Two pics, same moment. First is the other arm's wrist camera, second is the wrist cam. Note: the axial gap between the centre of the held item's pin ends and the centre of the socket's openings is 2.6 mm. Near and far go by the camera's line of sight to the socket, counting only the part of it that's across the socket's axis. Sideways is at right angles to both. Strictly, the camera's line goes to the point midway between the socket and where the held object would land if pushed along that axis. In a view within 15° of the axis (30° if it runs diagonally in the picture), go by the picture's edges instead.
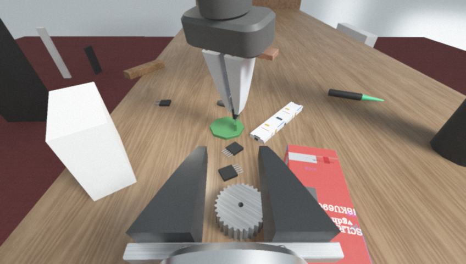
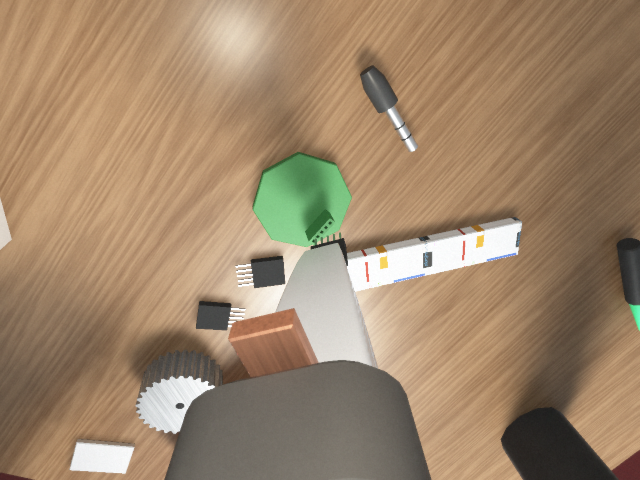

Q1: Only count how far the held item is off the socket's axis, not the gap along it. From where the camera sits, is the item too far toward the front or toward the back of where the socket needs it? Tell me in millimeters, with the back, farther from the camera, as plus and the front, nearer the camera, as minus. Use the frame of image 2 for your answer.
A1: +3 mm
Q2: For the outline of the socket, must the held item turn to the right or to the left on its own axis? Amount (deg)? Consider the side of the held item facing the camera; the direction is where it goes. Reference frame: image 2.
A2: left, 31 degrees
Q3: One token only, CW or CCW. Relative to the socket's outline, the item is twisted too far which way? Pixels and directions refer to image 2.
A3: CW
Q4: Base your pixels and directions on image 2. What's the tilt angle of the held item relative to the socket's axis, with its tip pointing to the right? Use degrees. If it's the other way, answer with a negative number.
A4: 12
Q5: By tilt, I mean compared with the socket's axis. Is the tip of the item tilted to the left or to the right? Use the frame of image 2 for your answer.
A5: The tip is tilted to the right.
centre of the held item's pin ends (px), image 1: [237, 119]
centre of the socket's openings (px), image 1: [235, 121]
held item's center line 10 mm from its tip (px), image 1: [237, 115]
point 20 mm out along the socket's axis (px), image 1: [235, 110]
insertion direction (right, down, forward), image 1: [-0.01, 0.77, 0.63]
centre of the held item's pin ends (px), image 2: [327, 236]
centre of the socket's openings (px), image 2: [321, 232]
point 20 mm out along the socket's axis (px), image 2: [329, 249]
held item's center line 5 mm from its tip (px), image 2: [328, 241]
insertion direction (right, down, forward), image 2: [-0.20, -0.45, 0.87]
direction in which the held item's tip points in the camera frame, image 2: [-0.01, -0.52, 0.85]
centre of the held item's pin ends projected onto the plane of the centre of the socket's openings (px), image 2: [326, 234]
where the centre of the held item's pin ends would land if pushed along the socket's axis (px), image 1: [237, 121]
